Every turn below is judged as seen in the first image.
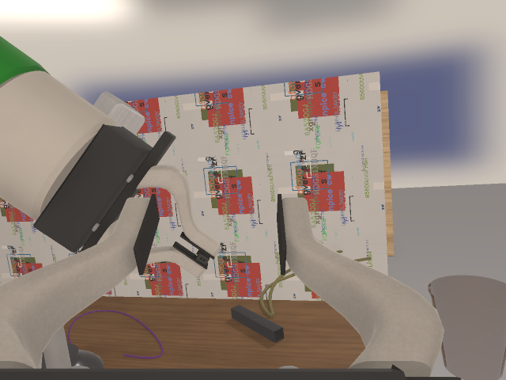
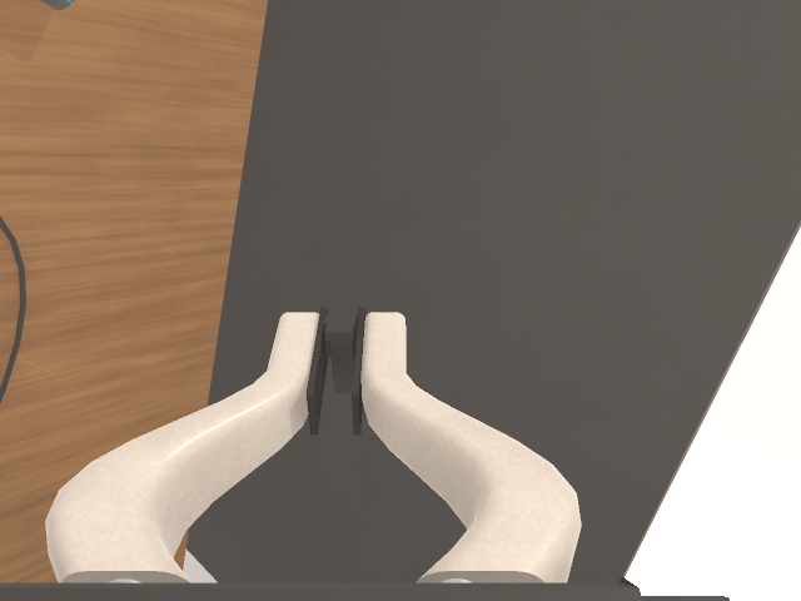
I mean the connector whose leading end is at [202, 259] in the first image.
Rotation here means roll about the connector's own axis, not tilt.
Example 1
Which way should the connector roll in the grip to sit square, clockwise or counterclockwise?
clockwise
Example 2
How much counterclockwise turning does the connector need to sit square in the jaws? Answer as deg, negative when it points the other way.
-5
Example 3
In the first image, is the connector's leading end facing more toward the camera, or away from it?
toward
